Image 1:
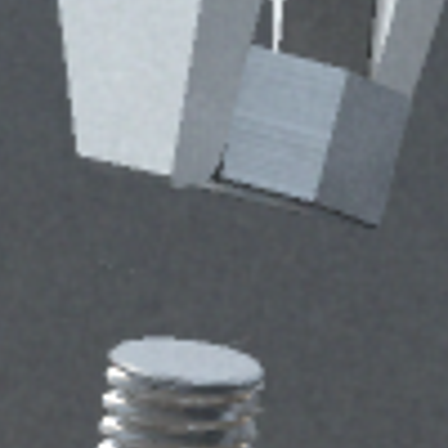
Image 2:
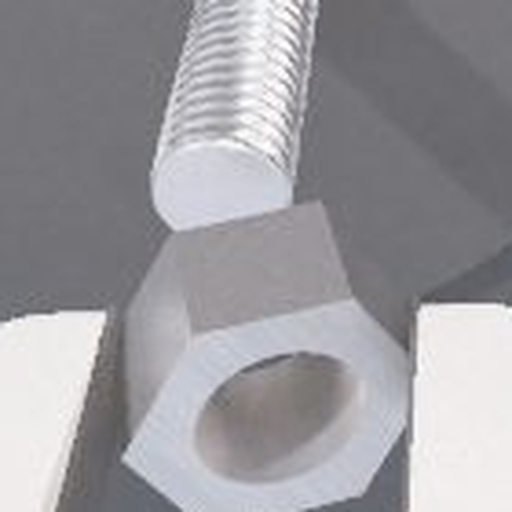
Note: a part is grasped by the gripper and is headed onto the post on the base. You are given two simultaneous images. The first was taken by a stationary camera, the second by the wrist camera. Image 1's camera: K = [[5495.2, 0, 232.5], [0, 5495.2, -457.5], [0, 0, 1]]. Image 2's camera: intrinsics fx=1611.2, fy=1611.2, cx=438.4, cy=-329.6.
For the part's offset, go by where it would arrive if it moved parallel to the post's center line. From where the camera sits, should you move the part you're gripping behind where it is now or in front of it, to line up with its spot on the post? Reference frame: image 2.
Behind

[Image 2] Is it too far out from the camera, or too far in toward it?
Too far in toward the camera, 1.0 mm.

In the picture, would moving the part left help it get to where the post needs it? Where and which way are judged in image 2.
Yes

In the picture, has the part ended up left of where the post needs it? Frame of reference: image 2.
No

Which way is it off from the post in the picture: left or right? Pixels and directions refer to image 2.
Right

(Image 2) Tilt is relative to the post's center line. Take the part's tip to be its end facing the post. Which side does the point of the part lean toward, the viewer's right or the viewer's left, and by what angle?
The viewer's left, 17°

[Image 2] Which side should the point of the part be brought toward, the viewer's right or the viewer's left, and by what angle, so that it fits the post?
The viewer's right, 17°

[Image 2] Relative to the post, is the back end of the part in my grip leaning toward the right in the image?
Yes

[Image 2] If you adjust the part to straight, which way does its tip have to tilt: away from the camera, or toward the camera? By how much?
Toward the camera, 4 degrees

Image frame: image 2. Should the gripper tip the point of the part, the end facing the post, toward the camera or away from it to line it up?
Toward the camera

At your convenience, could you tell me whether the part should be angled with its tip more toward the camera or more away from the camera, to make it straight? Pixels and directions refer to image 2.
Toward
